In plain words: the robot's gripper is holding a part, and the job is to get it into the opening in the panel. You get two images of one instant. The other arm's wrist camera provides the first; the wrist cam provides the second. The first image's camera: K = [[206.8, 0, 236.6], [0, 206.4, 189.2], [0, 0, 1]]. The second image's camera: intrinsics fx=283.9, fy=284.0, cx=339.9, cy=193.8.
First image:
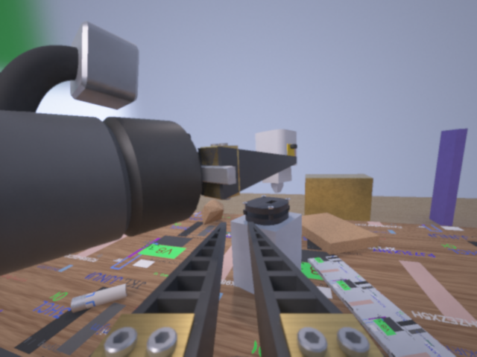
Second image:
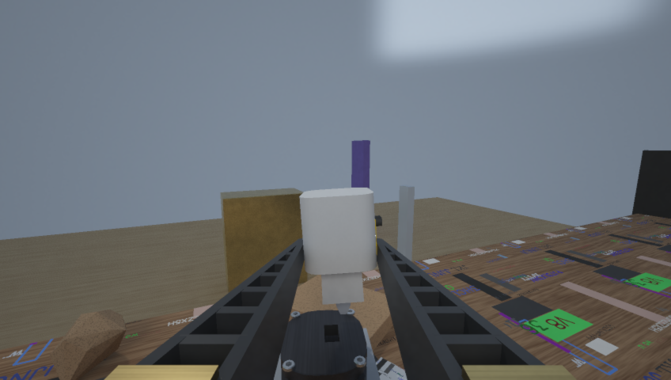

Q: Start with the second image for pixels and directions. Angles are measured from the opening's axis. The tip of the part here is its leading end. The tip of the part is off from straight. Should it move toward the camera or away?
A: away

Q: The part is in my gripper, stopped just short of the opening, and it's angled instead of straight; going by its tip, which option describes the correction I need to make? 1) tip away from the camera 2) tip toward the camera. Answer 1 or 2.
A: 1

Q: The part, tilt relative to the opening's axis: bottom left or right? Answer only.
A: Right

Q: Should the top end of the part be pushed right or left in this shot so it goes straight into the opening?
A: Right.

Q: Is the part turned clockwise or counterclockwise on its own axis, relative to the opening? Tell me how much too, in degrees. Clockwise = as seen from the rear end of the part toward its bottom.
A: Clockwise, 3°

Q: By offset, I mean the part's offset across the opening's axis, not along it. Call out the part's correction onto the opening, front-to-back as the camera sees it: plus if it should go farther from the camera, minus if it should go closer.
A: -3 mm

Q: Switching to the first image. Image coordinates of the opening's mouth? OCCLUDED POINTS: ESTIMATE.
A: (271, 201)

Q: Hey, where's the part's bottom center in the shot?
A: (277, 192)

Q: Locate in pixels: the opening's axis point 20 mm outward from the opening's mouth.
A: (271, 184)

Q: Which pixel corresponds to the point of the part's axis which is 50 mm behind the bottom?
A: (276, 147)

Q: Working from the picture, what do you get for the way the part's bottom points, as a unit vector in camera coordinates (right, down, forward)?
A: [0.05, 0.99, 0.11]

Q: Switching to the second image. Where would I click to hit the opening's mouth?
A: (331, 332)

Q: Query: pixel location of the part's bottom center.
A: (343, 310)

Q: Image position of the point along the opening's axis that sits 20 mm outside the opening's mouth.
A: (331, 298)

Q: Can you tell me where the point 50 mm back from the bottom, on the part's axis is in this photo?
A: (338, 221)

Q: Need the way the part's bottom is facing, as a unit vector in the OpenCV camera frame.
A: [0.06, 0.99, 0.11]

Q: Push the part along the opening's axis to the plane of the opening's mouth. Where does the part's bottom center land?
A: (343, 329)

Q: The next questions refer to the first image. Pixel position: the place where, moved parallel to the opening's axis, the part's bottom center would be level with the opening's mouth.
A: (277, 202)
